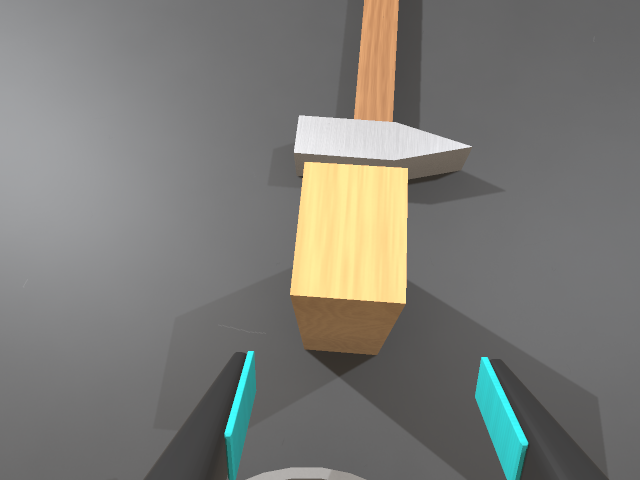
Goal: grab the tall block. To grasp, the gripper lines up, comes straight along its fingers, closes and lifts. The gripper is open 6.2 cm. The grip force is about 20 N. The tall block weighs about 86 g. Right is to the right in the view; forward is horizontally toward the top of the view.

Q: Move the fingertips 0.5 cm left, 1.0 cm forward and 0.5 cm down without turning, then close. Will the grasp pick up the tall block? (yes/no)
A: no

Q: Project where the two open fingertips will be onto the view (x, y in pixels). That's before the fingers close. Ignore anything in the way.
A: [241, 337] and [449, 343]

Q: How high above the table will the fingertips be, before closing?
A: 8.5 cm
